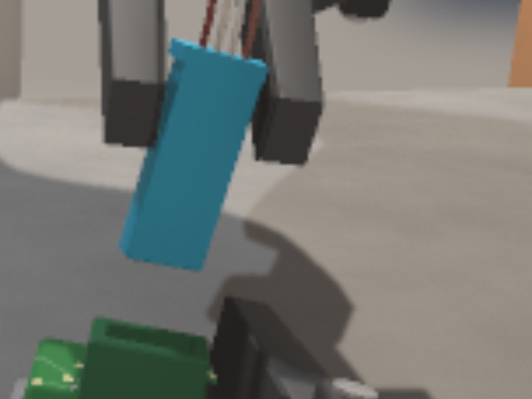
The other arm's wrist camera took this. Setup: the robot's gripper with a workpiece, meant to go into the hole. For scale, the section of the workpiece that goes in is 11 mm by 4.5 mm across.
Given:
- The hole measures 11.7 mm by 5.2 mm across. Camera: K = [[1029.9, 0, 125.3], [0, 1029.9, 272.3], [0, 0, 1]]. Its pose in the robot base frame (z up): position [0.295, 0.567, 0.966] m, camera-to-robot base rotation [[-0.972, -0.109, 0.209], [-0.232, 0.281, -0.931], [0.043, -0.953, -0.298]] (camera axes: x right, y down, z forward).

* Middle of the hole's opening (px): (150, 337)
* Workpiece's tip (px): (159, 260)
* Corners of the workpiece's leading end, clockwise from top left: (116, 247), (190, 260), (202, 273), (126, 259)
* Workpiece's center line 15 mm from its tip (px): (192, 153)
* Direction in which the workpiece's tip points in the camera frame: [-0.27, 0.92, 0.29]
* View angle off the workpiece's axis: 74 degrees
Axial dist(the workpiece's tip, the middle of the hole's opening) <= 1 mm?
No
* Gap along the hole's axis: 8.2 mm
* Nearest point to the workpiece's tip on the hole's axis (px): (163, 278)
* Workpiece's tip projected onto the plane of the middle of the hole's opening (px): (147, 316)
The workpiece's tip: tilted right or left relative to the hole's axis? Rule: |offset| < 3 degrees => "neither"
Left
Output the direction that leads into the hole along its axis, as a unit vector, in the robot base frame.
[0.14, 0.03, -0.99]
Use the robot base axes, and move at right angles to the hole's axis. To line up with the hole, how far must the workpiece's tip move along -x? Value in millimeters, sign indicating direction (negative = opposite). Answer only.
2.1
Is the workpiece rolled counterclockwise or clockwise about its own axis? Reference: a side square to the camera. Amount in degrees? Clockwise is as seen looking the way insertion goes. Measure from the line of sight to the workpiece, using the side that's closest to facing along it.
23 degrees counterclockwise
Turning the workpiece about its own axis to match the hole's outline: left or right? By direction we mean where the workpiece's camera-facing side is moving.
Left
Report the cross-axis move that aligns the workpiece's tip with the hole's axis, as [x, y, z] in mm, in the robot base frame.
[-2.1, 7.5, -0.1]
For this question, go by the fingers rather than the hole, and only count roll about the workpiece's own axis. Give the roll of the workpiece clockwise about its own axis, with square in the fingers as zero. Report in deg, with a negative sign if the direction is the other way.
-14
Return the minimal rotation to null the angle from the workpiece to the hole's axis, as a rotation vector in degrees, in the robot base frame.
[-1, 5, 0]
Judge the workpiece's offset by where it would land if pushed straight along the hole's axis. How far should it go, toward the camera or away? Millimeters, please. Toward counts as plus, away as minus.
+7.7 mm
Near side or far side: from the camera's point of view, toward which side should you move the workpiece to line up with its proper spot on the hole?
Near side
